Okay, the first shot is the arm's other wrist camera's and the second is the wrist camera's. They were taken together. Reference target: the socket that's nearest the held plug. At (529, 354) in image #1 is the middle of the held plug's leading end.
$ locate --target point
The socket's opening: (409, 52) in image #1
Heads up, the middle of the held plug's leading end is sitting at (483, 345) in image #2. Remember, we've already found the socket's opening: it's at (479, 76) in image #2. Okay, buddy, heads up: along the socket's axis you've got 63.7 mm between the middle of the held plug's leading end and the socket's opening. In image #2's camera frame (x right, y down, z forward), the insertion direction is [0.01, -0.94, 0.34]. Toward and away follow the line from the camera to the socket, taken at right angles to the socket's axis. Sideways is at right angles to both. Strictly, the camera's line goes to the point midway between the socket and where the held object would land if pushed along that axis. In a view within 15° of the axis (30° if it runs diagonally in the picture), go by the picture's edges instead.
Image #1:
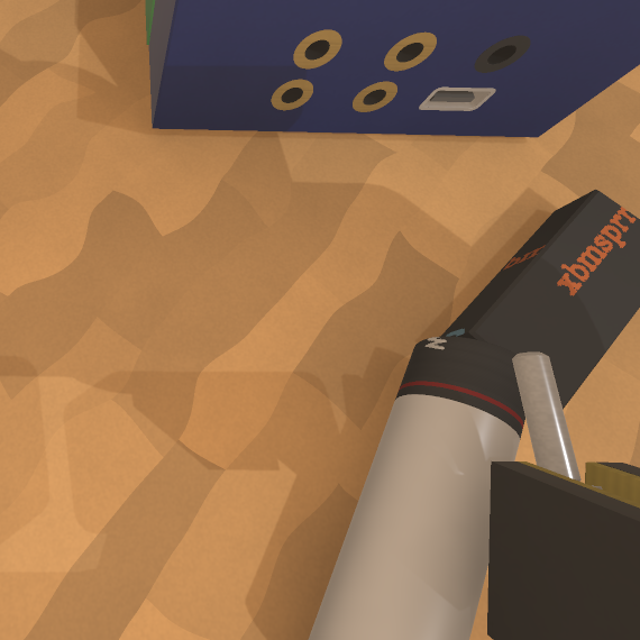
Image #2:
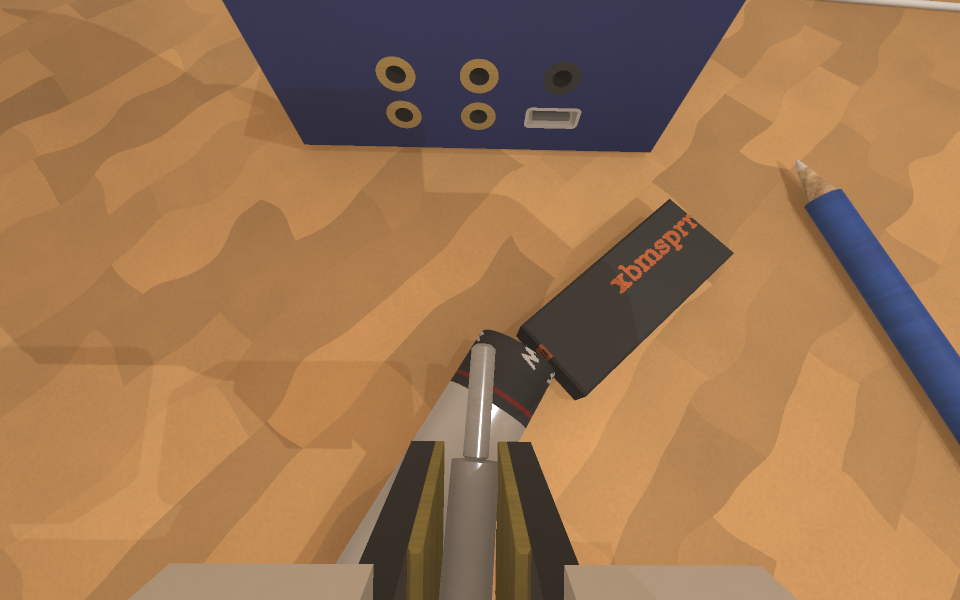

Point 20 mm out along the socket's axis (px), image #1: (434, 130)
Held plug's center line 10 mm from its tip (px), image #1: (546, 422)
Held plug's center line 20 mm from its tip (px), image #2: (474, 474)
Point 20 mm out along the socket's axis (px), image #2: (478, 146)
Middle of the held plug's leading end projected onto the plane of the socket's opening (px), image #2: (485, 67)
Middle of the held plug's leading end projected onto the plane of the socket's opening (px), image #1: (424, 41)

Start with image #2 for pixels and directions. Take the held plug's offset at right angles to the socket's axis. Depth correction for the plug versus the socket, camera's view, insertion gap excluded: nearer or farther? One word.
farther

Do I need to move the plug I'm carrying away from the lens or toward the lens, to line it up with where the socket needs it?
I need to move it away from the lens.

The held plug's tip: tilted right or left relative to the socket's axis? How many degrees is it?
4° right

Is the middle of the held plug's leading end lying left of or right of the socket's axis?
Right

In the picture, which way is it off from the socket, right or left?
right
